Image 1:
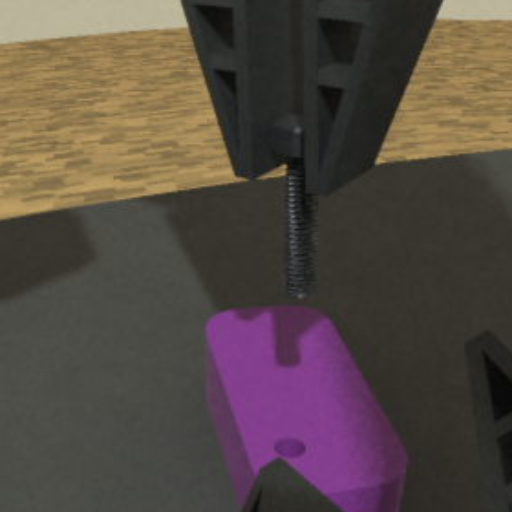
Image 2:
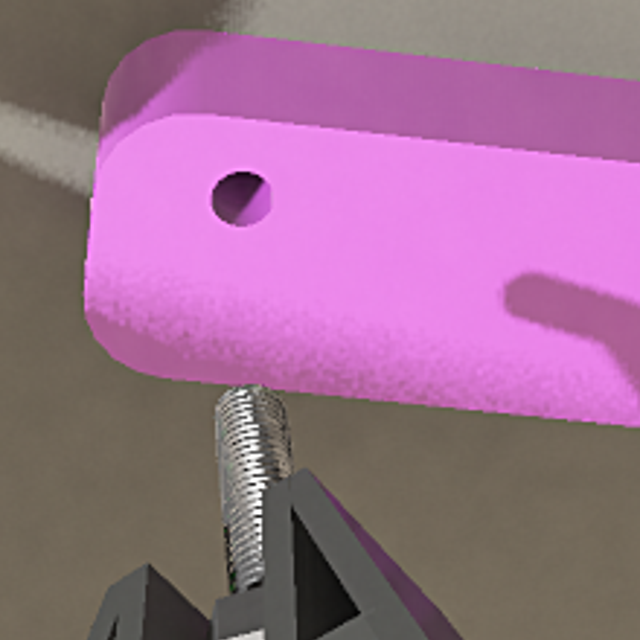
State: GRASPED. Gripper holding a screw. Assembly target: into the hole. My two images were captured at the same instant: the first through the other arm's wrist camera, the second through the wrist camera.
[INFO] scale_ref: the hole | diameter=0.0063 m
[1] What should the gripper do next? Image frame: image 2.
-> It's lined up and straight, so push it straight in.
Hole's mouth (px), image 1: (289, 447)
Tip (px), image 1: (299, 290)
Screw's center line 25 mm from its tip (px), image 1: (303, 155)
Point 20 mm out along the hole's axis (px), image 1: (295, 363)
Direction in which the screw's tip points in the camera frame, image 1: [-0.05, 0.87, 0.49]
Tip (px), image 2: (250, 412)
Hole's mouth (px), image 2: (242, 199)
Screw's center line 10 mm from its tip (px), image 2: (258, 488)
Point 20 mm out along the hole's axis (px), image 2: (248, 309)
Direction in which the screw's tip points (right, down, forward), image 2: [-0.02, -0.57, 0.82]
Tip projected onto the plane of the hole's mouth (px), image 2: (238, 195)
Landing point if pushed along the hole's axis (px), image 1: (288, 449)
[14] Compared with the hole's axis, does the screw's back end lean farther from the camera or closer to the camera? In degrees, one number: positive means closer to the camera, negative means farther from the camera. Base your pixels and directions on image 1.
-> -1
